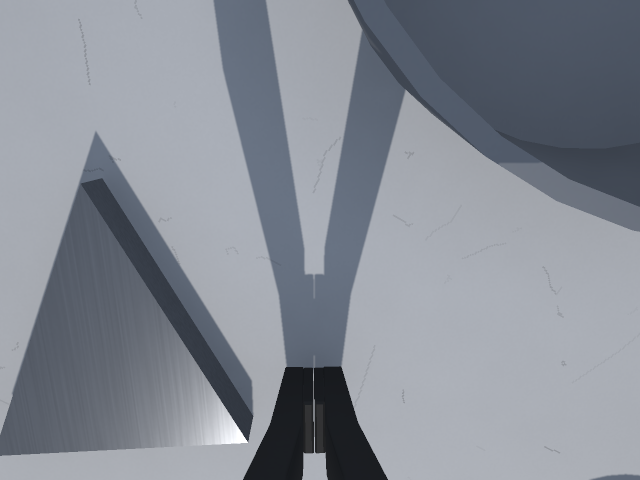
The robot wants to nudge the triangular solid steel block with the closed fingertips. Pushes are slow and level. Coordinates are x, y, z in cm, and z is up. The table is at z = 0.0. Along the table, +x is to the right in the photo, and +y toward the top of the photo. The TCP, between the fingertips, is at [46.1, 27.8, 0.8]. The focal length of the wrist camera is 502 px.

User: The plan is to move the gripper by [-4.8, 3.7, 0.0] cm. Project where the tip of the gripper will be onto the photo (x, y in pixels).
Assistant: [116, 251]

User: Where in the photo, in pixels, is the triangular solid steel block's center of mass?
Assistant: [117, 357]

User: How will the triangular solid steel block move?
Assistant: It slides, and turns counterclockwise by about 15° (seen from above).
